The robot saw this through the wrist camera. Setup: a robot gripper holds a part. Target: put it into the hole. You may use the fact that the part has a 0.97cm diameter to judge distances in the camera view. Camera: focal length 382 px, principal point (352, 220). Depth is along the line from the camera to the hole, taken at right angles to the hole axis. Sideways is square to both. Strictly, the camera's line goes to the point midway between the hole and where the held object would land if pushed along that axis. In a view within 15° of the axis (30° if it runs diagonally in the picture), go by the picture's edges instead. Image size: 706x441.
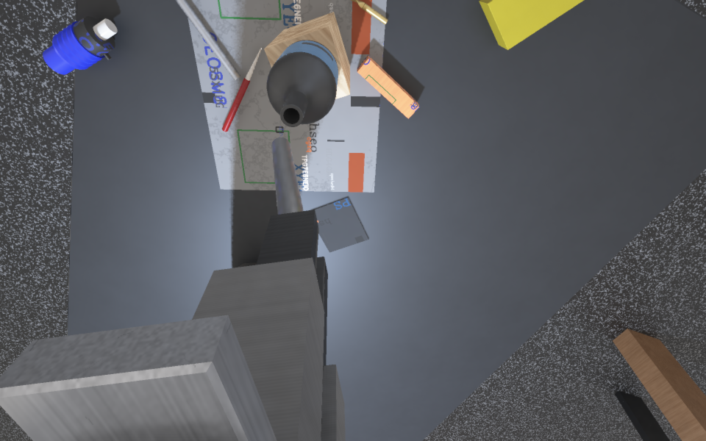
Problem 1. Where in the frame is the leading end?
(280, 146)
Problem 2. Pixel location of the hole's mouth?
(291, 116)
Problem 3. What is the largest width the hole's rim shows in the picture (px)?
17
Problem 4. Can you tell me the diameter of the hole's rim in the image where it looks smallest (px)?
15
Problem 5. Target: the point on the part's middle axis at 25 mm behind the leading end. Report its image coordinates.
(284, 166)
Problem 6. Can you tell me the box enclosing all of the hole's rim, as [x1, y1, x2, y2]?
[283, 107, 299, 124]
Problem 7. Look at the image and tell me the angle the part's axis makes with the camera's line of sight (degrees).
22
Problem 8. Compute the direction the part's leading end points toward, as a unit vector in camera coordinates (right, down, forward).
[-0.21, -0.54, 0.81]
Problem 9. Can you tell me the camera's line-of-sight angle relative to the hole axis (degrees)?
20
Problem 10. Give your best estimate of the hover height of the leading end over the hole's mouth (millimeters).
56.2
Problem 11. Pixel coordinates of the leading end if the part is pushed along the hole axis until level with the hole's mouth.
(294, 111)
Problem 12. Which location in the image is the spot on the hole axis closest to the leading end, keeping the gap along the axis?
(277, 151)
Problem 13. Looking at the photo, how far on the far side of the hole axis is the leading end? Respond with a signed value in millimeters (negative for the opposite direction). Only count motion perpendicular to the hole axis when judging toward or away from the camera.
-3.6
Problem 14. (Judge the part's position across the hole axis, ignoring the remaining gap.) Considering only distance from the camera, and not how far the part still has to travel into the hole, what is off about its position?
It is too close to the camera
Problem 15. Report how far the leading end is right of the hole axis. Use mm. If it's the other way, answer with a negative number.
0.5
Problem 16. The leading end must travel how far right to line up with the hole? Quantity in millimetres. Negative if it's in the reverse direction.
-0.5
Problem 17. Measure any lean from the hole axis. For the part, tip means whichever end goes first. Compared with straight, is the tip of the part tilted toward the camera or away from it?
The tip is tilted 5° away from the camera.
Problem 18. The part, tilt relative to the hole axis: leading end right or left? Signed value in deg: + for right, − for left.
-11
